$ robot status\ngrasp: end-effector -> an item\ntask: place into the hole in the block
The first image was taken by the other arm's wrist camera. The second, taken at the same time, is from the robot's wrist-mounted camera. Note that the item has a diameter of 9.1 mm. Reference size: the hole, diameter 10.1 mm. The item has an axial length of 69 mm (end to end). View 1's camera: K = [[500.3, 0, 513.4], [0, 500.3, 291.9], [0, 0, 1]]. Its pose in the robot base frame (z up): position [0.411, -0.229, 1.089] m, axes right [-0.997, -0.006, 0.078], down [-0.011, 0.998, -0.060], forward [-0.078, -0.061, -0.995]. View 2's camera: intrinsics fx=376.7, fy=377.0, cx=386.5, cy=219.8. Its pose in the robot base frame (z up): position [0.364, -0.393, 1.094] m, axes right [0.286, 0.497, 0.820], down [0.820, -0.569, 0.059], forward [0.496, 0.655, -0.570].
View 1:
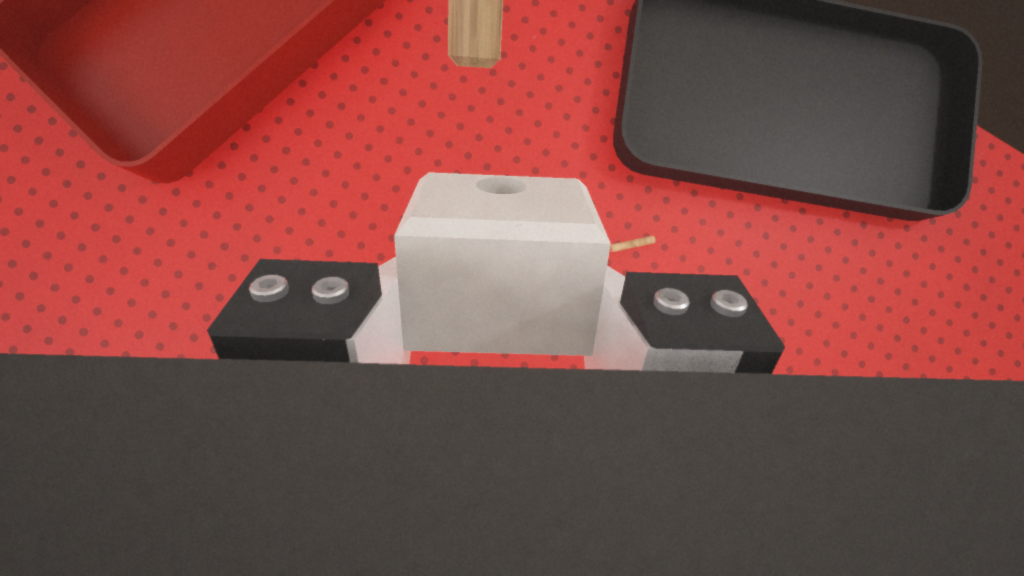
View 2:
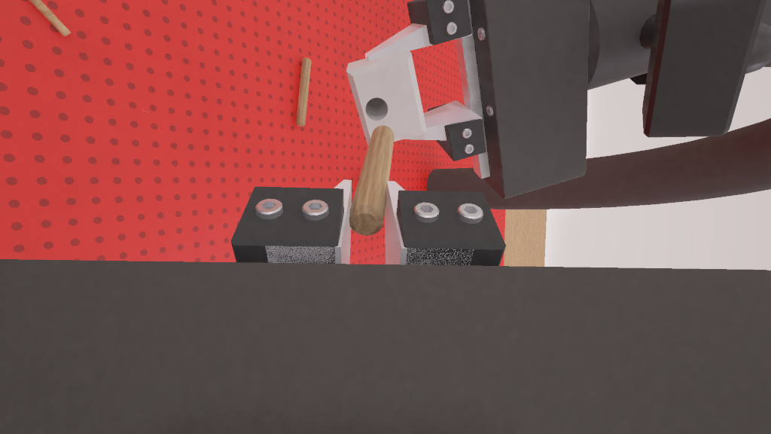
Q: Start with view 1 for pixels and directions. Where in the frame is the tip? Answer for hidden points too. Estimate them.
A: (473, 66)
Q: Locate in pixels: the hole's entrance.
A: (501, 185)
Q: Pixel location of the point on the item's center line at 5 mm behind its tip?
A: (474, 34)
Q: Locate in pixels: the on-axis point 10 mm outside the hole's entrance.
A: (503, 133)
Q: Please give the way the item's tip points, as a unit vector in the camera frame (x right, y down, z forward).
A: [-0.06, 0.91, 0.41]
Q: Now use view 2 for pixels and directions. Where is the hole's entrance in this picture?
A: (376, 109)
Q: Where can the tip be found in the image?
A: (383, 135)
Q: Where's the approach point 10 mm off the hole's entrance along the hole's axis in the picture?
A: (377, 115)
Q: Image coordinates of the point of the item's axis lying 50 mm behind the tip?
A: (372, 189)
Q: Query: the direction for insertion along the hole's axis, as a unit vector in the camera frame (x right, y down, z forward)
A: [-0.05, -0.50, 0.86]
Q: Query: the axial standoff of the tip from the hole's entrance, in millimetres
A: 21.4 mm
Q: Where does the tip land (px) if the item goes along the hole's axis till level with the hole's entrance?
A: (381, 120)
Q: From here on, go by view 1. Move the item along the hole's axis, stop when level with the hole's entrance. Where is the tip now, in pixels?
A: (473, 185)
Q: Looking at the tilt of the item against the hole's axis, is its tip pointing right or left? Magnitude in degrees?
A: left, 1 degree
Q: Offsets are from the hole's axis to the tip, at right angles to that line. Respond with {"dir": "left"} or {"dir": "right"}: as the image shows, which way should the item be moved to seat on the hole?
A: {"dir": "right"}
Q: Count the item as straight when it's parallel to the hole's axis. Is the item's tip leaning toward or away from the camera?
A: It's leaning toward the camera.
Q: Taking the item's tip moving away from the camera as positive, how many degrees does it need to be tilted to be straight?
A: 6°
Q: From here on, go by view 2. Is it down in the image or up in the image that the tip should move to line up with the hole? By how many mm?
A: up, 5.2 mm
